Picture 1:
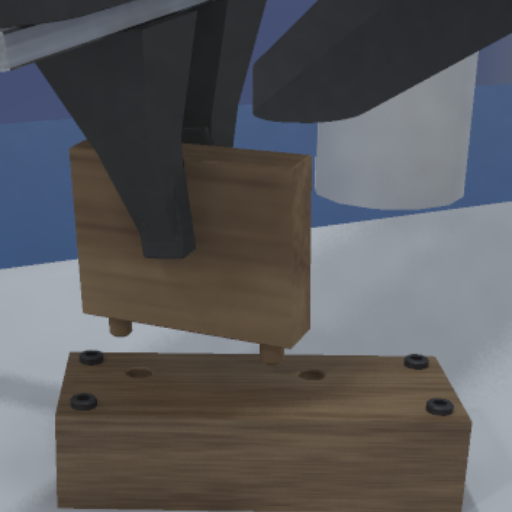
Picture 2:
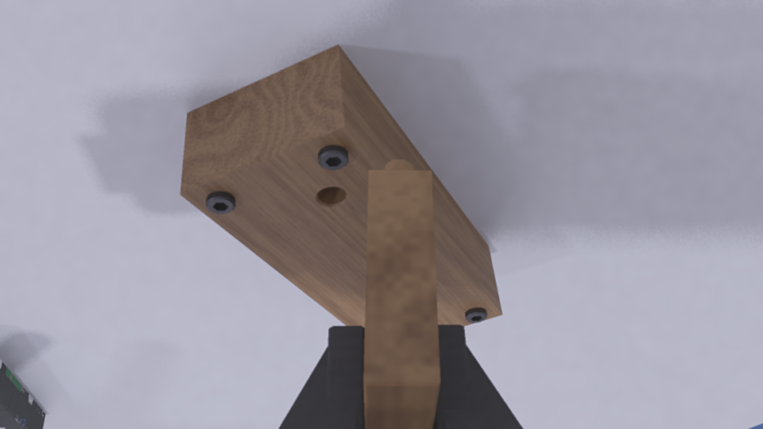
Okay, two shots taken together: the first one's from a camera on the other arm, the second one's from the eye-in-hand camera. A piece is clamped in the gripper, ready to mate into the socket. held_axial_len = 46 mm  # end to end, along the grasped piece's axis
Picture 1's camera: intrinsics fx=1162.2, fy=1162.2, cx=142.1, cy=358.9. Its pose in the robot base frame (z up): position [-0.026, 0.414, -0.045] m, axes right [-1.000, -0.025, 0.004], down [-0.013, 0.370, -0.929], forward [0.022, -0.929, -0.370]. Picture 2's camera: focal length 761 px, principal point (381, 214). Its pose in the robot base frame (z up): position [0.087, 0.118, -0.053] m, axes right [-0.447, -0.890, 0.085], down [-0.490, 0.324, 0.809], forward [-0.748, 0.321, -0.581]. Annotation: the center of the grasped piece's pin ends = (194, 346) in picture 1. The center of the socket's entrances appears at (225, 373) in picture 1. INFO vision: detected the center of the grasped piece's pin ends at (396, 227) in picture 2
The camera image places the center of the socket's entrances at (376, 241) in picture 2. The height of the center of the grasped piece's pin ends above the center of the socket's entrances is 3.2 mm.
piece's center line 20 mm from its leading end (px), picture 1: (191, 265)
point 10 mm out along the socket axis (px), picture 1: (226, 331)
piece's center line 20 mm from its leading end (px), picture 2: (397, 313)
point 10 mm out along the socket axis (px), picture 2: (379, 281)
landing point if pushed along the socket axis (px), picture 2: (395, 214)
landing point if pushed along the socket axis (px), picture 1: (193, 359)

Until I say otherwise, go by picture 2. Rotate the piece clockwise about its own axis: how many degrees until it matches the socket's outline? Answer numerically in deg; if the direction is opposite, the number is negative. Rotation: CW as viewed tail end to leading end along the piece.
-27

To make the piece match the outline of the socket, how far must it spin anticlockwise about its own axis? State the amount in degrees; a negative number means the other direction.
27

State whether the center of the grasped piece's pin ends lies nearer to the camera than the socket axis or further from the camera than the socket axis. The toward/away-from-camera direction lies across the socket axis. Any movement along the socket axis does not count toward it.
nearer

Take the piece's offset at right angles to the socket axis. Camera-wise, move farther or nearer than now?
Farther

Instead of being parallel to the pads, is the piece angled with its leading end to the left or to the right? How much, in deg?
right, 1°

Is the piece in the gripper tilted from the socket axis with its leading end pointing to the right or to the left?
right

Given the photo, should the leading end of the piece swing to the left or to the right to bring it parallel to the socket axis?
left

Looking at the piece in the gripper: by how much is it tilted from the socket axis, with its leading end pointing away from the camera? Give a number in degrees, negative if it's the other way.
1
